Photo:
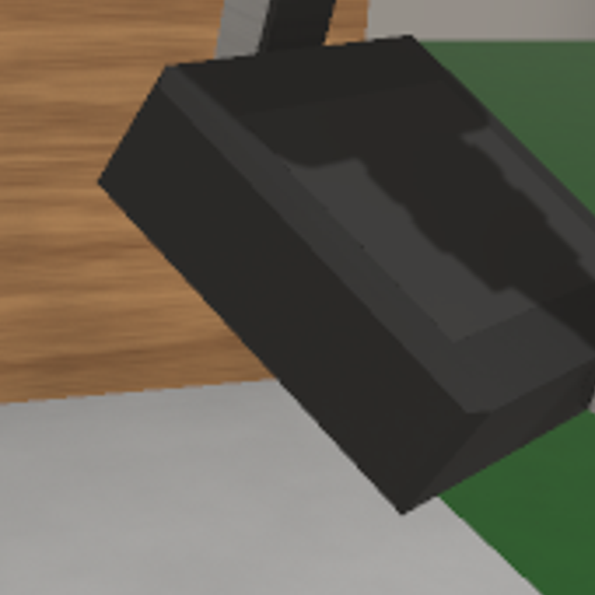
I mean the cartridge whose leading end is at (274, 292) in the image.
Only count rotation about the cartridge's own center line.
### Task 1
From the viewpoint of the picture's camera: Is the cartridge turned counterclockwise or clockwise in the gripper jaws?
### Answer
Clockwise

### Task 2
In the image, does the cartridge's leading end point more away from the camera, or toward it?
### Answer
Toward

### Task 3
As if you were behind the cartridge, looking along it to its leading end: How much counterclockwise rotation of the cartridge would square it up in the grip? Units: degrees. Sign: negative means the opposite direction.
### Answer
-20

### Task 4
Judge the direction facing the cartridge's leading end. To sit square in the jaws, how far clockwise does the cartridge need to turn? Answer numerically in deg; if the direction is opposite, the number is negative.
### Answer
-20

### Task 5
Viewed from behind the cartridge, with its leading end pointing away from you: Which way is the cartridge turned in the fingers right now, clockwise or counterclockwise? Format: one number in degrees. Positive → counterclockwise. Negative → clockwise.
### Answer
20
